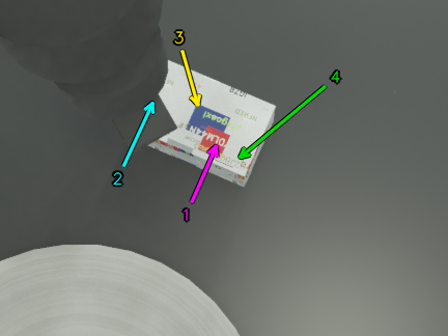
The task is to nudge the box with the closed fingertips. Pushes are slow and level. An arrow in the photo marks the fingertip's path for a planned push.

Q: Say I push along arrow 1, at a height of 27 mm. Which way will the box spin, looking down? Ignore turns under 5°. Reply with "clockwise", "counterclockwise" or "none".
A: counterclockwise

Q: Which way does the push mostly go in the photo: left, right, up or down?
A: up

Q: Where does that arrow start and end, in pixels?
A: From (191, 201) to (216, 146)
